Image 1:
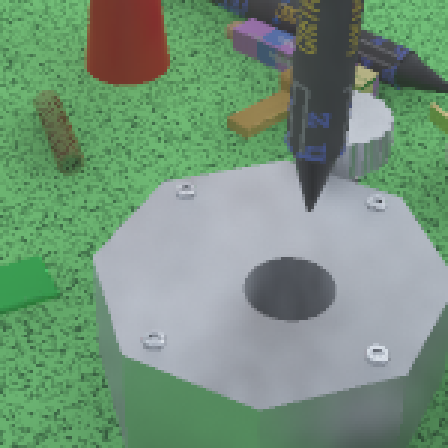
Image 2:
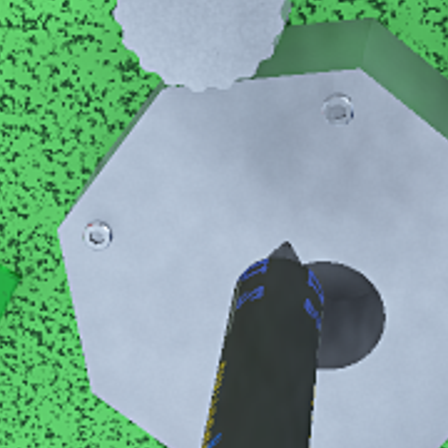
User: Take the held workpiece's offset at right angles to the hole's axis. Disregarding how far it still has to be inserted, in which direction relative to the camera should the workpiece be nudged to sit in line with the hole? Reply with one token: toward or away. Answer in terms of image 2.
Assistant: away
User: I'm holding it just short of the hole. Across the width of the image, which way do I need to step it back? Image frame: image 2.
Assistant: To the right.
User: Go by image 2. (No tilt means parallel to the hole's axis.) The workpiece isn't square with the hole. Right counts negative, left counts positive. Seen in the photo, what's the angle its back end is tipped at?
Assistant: -3.1°
